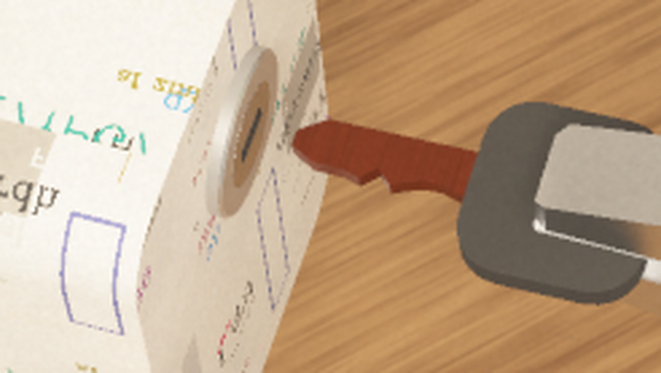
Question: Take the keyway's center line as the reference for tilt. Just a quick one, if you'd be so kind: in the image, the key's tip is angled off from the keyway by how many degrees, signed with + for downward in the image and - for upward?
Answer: +2°
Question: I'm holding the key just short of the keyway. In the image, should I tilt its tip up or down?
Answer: Up
